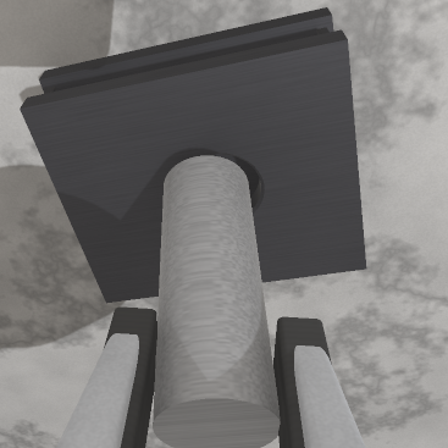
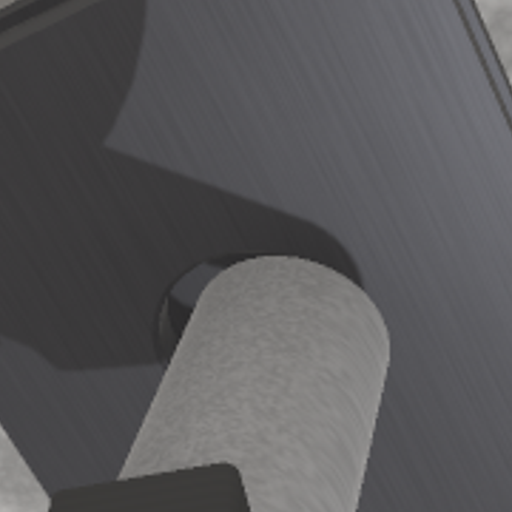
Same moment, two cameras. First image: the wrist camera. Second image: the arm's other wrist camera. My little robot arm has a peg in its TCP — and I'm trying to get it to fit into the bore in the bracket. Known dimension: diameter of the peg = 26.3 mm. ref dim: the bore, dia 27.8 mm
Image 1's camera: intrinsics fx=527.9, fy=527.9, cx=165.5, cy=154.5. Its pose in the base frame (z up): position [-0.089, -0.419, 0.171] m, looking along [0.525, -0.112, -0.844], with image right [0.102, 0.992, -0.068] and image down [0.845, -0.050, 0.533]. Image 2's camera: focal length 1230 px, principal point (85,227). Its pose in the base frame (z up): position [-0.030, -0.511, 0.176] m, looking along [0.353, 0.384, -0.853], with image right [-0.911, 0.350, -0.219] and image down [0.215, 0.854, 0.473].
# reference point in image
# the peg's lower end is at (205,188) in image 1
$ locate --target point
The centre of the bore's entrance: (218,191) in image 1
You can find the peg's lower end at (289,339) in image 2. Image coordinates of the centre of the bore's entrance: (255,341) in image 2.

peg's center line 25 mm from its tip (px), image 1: (208,250)
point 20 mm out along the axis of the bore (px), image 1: (219,231)
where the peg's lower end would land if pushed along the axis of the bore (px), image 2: (293,310)
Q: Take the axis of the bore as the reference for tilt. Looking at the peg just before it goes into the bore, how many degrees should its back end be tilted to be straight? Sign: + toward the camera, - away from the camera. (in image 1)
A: +7.5°
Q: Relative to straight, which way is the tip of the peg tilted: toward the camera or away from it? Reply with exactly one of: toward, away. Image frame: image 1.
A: toward
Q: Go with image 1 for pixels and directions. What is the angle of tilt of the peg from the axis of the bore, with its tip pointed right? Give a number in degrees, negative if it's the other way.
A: -1.9
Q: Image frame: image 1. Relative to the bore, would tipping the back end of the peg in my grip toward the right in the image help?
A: No
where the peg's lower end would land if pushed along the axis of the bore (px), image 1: (205,174)
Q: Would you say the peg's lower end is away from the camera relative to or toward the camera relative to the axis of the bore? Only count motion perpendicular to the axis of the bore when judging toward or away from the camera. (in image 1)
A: toward
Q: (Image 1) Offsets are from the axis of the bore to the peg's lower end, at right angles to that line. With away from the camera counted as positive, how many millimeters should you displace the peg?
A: 7 mm
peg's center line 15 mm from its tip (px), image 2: (265,410)
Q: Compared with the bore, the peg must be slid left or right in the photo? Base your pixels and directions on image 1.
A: Right
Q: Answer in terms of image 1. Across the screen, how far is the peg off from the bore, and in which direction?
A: 4 mm to the left
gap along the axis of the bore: 7 mm
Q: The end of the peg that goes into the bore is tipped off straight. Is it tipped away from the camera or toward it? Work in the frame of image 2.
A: toward
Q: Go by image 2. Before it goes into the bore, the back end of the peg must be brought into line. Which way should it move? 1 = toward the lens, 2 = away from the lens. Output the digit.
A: 1
